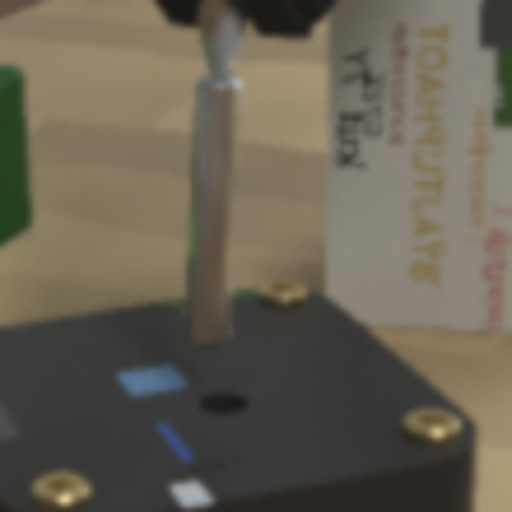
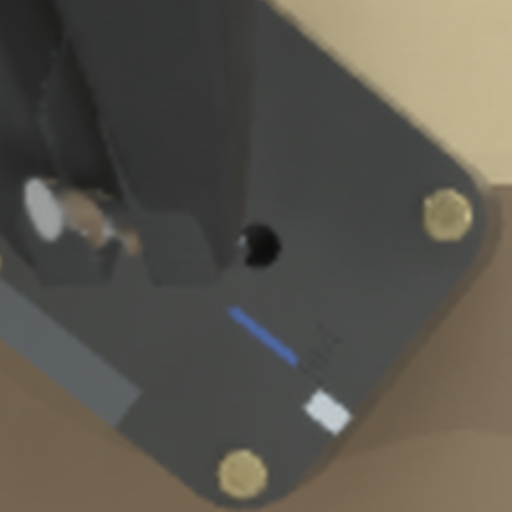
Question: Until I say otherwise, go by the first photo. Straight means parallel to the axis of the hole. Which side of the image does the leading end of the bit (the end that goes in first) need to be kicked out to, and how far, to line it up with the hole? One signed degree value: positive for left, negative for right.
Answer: -4°
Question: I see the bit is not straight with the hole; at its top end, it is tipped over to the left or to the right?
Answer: It is tipped to the right.
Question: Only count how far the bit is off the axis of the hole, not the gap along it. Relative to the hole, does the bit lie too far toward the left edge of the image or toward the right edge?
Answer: It lies too far toward the left edge.
